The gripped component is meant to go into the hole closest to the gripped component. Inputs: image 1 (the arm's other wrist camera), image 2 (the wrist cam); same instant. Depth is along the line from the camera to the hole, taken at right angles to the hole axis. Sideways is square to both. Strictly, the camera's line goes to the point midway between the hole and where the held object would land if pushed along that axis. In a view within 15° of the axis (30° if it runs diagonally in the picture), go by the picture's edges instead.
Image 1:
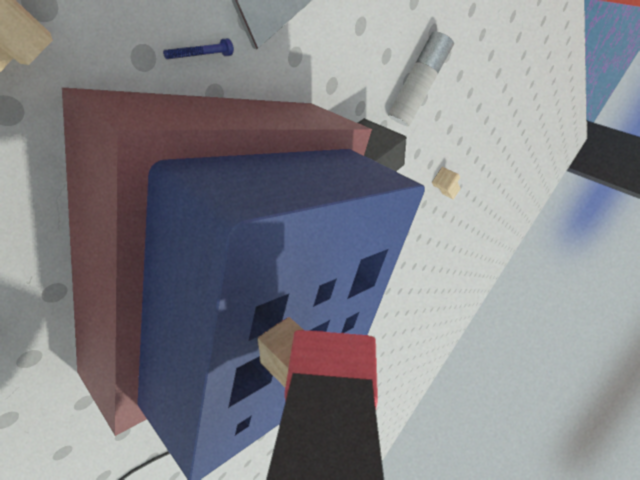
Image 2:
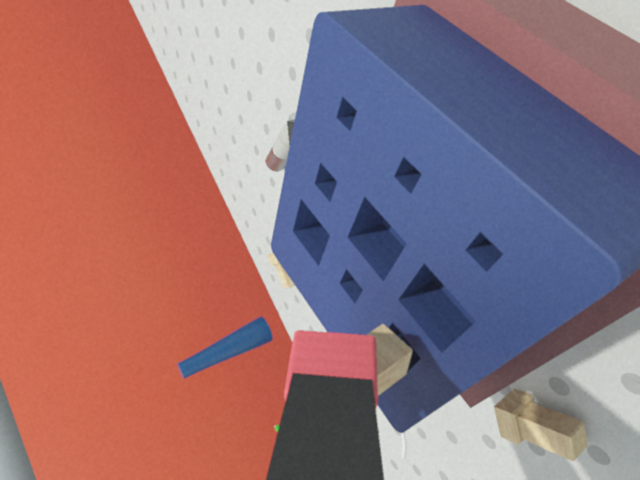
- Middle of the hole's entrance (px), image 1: x=269, y=316
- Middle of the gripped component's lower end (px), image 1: x=273, y=338
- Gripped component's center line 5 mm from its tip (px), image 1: x=284, y=349
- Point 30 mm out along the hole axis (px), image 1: x=347, y=387
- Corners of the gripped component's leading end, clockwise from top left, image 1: x=258, y=337, x=286, y=318, x=287, y=339, x=261, y=358
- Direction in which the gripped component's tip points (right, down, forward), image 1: [-0.68, -0.47, 0.56]
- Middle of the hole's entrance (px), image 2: x=398, y=349
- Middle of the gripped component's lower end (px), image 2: x=396, y=348
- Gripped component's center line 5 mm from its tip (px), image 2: x=383, y=357
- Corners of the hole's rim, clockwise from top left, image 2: x=392, y=322, x=421, y=358, x=404, y=375, x=378, y=340
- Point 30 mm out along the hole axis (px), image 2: x=315, y=402
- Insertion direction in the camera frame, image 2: [0.81, -0.33, 0.48]
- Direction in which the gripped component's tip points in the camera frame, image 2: [0.80, -0.37, 0.47]
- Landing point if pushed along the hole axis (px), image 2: x=405, y=342
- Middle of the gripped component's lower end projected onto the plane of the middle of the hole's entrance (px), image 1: x=265, y=330
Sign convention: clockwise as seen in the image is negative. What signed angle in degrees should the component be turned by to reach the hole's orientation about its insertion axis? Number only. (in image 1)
-16
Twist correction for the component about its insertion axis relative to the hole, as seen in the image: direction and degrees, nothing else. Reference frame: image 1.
clockwise 16°
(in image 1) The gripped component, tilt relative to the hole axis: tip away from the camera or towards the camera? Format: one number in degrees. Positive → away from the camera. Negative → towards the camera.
2
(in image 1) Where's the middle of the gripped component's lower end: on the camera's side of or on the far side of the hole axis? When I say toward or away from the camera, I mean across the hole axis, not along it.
Far side
